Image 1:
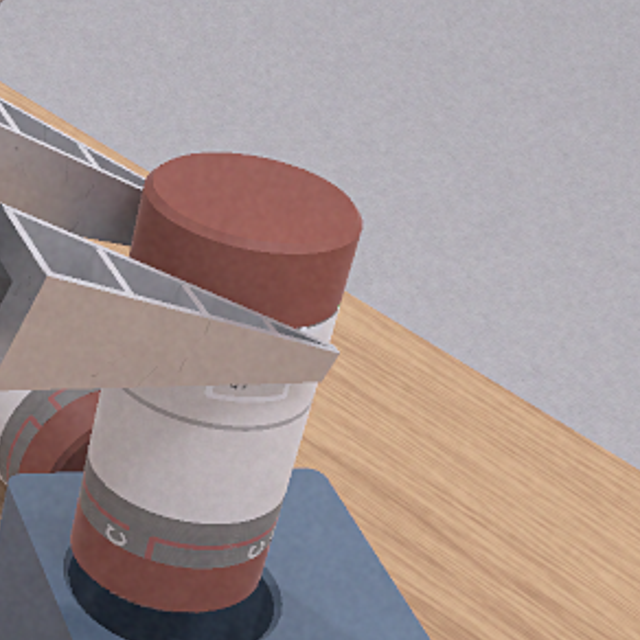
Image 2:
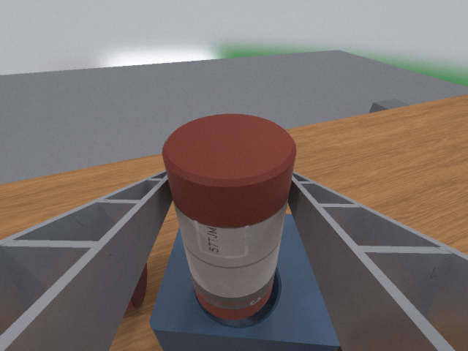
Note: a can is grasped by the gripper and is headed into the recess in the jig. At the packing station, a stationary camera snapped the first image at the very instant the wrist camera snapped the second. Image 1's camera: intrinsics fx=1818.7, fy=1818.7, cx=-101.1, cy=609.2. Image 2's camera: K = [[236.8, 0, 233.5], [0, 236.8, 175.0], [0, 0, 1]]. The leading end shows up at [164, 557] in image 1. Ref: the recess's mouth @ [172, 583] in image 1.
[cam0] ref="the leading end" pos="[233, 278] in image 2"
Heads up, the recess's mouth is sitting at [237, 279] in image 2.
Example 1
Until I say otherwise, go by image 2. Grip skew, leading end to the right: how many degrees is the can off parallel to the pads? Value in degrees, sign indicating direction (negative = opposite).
2
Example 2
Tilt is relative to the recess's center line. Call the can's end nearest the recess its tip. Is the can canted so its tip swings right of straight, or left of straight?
Right
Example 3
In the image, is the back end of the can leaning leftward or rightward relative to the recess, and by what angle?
Leftward, 2°
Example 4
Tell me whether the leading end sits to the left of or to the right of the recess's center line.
Left
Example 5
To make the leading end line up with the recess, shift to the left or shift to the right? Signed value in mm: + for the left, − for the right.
-3.5
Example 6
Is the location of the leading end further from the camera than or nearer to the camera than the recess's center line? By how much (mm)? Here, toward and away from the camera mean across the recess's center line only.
3.2 mm nearer
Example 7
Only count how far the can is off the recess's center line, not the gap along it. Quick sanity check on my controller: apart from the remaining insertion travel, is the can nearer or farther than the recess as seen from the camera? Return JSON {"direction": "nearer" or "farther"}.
{"direction": "nearer"}
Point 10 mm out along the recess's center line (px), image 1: [179, 557]
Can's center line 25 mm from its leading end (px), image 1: [181, 490]
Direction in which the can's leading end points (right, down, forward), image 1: [-0.11, 0.79, 0.61]
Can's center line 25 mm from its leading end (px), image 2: [232, 259]
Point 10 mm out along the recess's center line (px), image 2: [238, 272]
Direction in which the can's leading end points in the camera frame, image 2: [0.01, 0.78, 0.62]
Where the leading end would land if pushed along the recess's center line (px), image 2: [233, 283]
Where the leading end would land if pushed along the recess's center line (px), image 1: [159, 576]
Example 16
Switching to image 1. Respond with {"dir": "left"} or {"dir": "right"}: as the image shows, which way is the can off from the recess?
{"dir": "left"}
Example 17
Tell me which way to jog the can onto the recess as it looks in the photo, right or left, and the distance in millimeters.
Right, 4.4 millimeters
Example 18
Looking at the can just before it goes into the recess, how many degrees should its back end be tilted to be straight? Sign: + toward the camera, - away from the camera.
+2°
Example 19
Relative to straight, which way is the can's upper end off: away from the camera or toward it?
Its upper end is off away from the camera.
